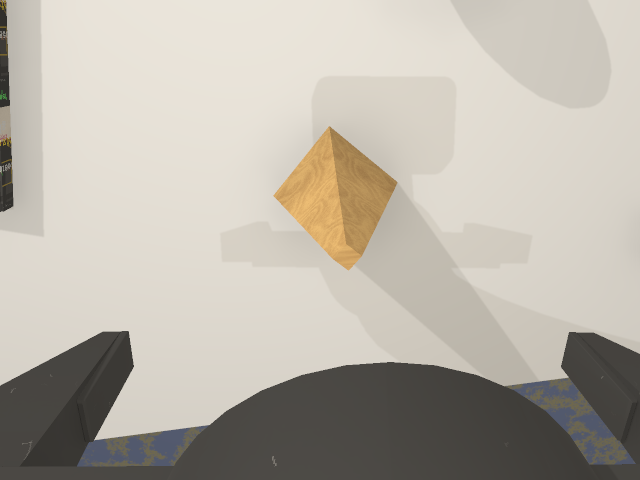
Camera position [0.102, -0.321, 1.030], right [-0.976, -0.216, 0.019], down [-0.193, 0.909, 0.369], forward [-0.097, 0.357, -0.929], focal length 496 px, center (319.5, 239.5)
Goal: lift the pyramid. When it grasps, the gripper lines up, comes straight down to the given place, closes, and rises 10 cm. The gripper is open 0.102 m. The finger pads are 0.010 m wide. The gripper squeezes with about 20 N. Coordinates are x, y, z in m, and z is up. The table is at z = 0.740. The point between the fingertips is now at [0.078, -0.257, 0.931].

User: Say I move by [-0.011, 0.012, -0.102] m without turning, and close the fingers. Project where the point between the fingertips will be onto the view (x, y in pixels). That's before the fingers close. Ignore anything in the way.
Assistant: [350, 243]

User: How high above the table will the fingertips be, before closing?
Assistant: 0.088 m

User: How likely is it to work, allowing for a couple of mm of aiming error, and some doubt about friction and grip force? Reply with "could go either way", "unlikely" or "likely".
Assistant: likely
